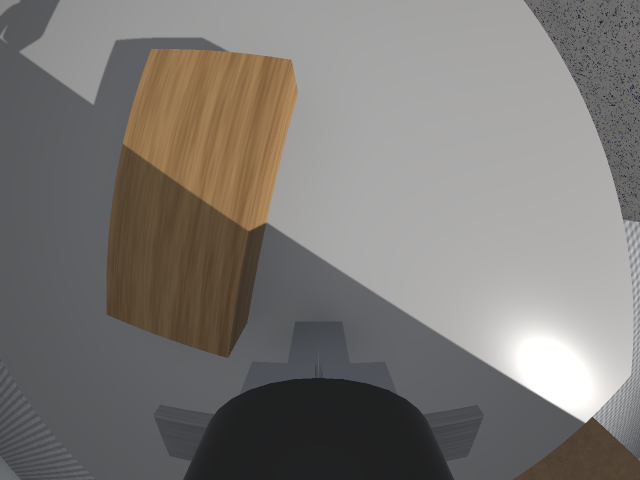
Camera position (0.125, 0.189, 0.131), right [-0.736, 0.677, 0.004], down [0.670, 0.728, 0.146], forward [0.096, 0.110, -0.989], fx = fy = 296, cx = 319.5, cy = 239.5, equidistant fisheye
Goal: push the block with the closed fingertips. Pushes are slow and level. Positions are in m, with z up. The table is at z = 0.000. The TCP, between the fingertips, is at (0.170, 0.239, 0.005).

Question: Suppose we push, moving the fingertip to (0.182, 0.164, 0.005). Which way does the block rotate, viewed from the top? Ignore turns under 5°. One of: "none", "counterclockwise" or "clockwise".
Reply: clockwise
